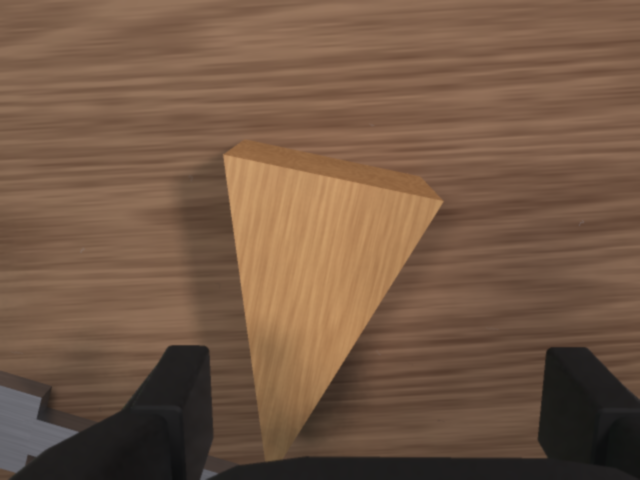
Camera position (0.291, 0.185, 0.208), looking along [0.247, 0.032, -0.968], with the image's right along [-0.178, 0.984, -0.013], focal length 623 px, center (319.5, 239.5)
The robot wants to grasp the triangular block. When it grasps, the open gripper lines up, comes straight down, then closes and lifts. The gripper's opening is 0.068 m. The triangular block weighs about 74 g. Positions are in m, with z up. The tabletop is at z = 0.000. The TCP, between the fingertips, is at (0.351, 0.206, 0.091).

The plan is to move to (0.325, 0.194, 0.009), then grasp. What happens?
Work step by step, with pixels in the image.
Open fingertips: (231, 194) and (443, 194)
Their height above the table: 0.009 m
Way in: clear.
The fingers overlap it by 0.034 m from their tips.
Width at the pads: 0.057 m
Once gripped, the pads press on it head-on.
Weight: about 74 g
Center of mass: (312, 265), 0.024 m horizontally from the middle of where it's gripped
The pads can hold that.
Answer: It's held firmly, and lifts cleanly.

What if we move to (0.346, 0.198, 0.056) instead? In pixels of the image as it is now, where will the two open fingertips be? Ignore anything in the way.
(209, 305) and (472, 306)

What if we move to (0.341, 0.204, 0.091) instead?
(207, 347) and (543, 349)

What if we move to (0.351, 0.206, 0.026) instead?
(249, 292) and (471, 292)

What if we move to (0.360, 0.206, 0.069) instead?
(223, 381) and (501, 382)
